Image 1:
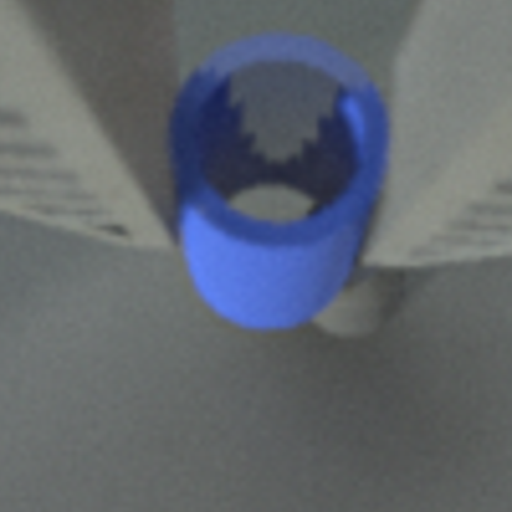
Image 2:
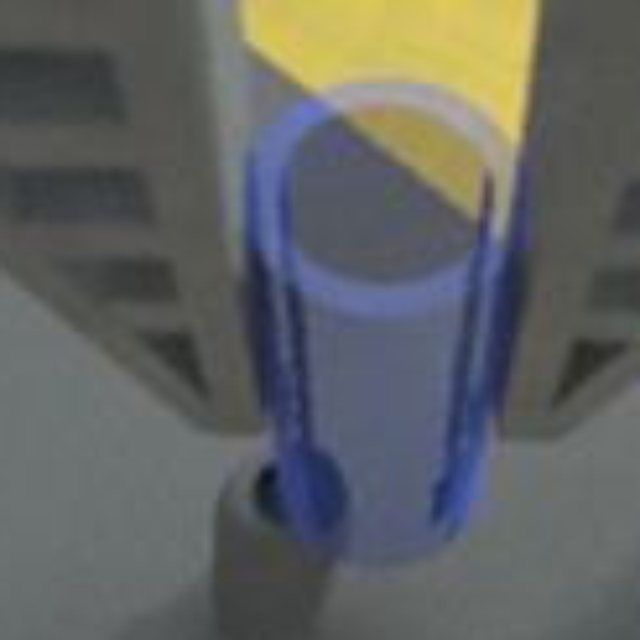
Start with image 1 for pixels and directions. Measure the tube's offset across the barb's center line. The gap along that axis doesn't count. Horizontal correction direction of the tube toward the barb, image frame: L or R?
R
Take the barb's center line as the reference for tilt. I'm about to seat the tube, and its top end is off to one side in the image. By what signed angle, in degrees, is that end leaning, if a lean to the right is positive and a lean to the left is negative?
6°
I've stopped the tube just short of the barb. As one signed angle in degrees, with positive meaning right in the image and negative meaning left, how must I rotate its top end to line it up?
-6°
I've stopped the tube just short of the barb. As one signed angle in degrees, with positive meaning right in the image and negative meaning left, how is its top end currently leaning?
6°
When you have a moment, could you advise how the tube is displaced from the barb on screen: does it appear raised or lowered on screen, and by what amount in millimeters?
Lowered, 1 mm
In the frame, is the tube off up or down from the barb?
down
